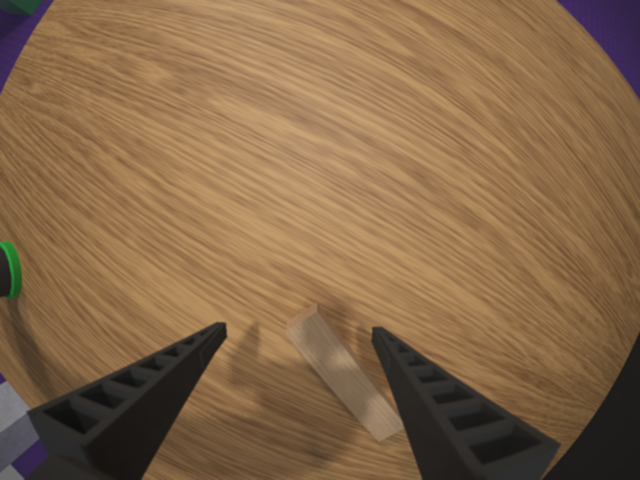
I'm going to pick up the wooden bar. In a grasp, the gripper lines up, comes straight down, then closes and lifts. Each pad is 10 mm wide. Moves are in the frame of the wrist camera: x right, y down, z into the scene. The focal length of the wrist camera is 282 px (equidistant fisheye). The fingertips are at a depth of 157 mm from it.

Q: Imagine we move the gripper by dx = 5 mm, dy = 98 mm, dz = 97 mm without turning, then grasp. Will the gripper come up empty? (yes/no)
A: yes
